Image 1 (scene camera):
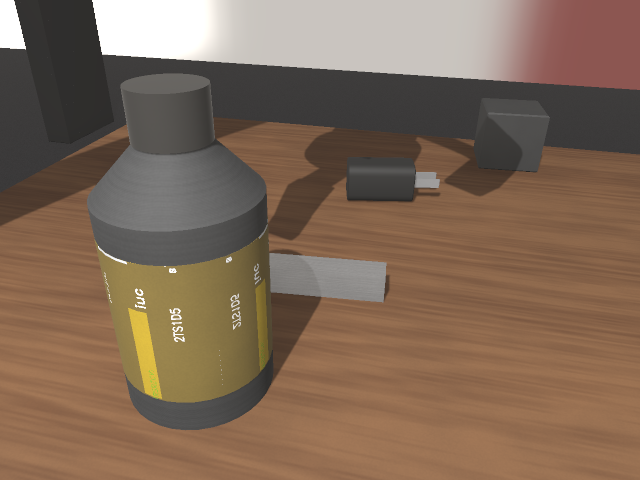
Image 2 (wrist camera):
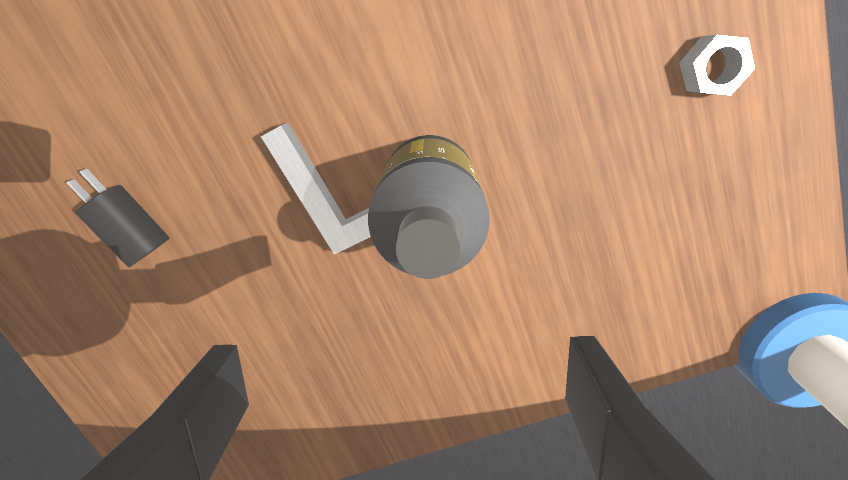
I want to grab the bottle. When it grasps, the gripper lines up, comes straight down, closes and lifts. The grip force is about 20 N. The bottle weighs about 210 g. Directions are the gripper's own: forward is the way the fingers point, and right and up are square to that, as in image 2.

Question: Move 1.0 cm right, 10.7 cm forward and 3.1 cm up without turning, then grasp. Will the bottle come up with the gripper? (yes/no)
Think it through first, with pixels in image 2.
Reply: Open fingertips: [342, 171] and [532, 165]
Their height above the table: 10.5 cm
Way in: clear.
Between the pads: nothing. They close 0.7 cm to the side of it.
Answer: no

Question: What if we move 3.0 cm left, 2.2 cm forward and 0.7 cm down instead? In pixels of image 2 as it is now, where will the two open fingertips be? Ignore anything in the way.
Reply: [179, 351] and [451, 345]

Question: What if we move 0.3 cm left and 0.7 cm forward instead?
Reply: [240, 360] and [548, 353]

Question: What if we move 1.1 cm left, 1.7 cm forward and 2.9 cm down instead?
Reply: [244, 419] and [511, 414]

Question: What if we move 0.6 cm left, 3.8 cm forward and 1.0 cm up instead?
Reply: [261, 280] and [519, 273]
